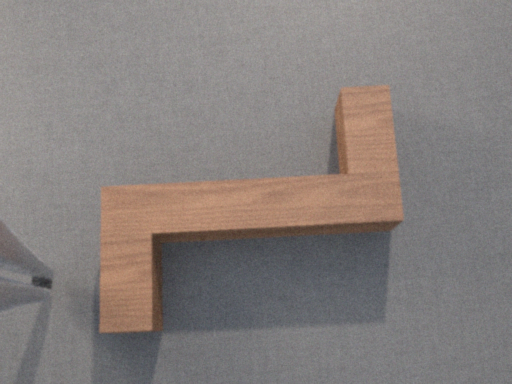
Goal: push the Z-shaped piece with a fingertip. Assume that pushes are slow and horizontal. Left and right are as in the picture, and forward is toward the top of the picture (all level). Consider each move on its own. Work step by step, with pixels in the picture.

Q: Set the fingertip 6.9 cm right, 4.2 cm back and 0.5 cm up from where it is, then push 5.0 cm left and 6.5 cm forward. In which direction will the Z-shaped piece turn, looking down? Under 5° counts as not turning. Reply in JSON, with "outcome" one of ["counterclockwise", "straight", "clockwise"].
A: Center of mass: (251, 209)
Path: (182, 371) to (85, 237)
Looking along the push, its line passes 7.4 cm left of the center of mass.
Pushing on the left turns it clockwise.
Answer: {"outcome": "clockwise"}

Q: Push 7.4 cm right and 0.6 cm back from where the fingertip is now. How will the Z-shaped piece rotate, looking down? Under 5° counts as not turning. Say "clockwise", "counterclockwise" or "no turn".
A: Center of mass: (251, 209)
Path: (47, 284) to (194, 296)
Looking along the push, its line passes 4.5 cm right of the center of mass.
Pushing on the right turns it counterclockwise.
Answer: counterclockwise
